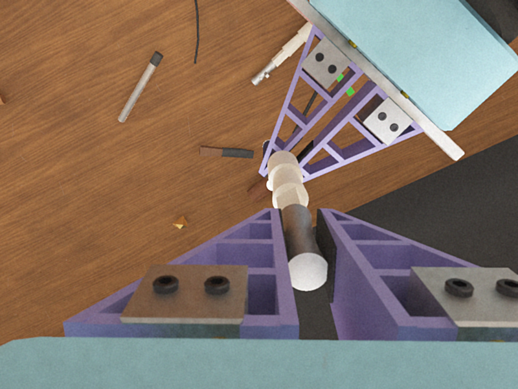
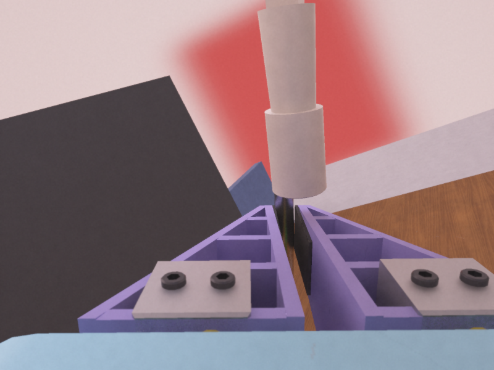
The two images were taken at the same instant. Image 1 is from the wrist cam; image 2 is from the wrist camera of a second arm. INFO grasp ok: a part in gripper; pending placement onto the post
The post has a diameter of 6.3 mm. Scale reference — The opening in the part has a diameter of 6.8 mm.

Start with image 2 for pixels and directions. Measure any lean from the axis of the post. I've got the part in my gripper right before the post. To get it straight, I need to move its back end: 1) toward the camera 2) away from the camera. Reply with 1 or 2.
1

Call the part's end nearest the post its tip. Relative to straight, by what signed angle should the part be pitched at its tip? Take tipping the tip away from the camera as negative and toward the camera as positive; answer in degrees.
-2°

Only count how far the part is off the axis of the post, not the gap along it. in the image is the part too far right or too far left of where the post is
too far right

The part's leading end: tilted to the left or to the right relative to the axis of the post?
Right

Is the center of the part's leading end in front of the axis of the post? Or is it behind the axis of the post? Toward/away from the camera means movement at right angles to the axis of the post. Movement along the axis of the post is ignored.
In front

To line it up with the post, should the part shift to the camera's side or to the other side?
the other side
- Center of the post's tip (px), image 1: (273, 184)
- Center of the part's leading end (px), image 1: (282, 165)
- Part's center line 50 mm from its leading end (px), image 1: (290, 201)
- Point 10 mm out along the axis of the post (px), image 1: (273, 189)
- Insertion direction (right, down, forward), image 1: [0.01, -0.28, 0.96]
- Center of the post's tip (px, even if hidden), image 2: (283, 181)
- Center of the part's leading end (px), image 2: (299, 188)
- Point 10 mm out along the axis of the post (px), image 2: (283, 151)
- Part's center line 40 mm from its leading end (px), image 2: (288, 42)
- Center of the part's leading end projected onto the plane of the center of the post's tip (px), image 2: (299, 195)
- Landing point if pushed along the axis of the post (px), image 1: (282, 164)
